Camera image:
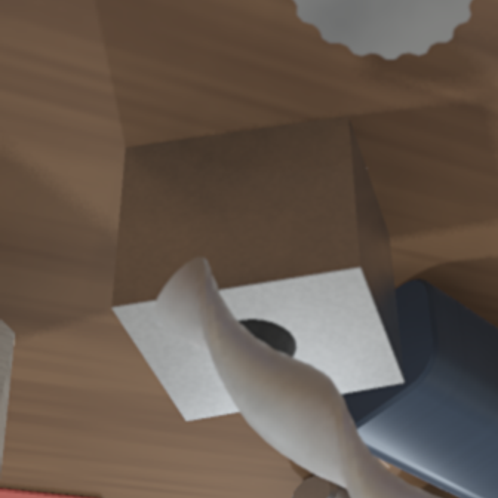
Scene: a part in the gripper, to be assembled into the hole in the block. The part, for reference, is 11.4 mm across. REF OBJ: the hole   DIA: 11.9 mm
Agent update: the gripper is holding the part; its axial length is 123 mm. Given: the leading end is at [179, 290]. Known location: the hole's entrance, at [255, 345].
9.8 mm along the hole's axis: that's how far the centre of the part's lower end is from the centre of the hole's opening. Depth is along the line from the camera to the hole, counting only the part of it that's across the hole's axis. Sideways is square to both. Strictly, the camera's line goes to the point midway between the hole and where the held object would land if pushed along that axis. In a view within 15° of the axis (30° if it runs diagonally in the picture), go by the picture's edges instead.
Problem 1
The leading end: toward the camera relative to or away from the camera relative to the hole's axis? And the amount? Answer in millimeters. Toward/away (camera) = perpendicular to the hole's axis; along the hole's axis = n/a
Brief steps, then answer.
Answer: Leading end at [179, 290], hole at [255, 345]
Gap along the axis ≈ 9.8 mm
Pushed straight in, it lands at [182, 240]
Its miss has a component of 99.4 px toward the camera
Scale that way ≈ 4.82 px/mm
Offset = 99.4 / 4.82 = 20.6 mm
Answer: Toward, 20.6 mm

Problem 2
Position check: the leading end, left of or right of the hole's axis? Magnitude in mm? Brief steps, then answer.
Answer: Leading end at [179, 290], hole at [255, 345]
Gap along the axis ≈ 9.8 mm
Pushed straight in, it lands at [182, 240]
Its miss has a component of 75.2 px left
Scale that way ≈ 7.53 px/mm
Offset = 75.2 / 7.53 = 10.0 mm
Answer: Left, 10.0 mm

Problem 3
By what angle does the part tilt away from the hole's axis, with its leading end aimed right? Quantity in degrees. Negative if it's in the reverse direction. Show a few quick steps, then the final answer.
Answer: Leading end at [179, 290]
30 mm back along its center line: [318, 429]
If it were straight, that would be at [172, 468]
The difference has a component of 145.9 px right
At about 8.85 px/mm, that's 145.9 / 8.85 = 16.5 mm
Its back end leans asin(16.5 / 30) = 33° that way, so its leading end points left
Answer: -33
